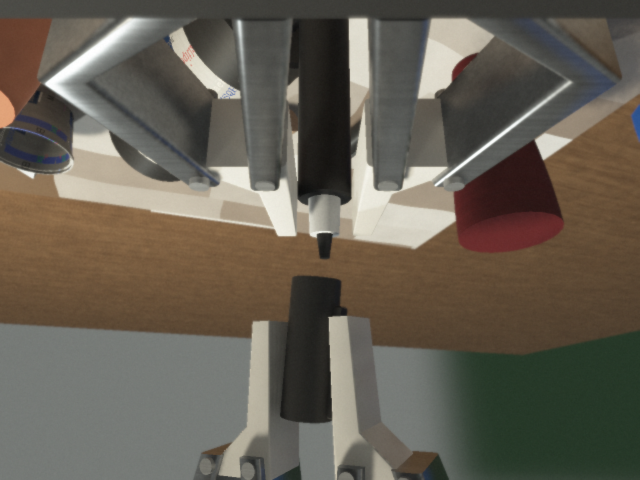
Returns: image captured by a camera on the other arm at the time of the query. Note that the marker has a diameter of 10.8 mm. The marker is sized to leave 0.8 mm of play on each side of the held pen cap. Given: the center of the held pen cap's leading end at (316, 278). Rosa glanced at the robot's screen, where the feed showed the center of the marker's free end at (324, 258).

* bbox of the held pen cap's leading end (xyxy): [292, 275, 341, 281]
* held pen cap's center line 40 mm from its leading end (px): (307, 409)
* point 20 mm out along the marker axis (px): (324, 321)
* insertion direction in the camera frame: [0.00, -0.97, 0.22]
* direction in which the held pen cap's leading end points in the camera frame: [0.07, -0.98, 0.20]
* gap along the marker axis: 7 mm
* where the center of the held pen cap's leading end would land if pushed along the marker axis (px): (316, 258)
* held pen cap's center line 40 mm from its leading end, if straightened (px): (316, 410)
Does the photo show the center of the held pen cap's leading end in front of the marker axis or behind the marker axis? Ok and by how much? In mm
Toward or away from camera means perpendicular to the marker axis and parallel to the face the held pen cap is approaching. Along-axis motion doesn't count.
behind, 1 mm
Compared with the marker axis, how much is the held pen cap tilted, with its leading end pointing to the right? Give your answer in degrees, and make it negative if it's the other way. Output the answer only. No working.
4.2
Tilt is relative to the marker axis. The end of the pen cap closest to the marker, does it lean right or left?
It leans right.
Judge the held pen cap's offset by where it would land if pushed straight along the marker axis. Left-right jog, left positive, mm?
-3 mm
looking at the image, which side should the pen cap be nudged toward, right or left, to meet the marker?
right
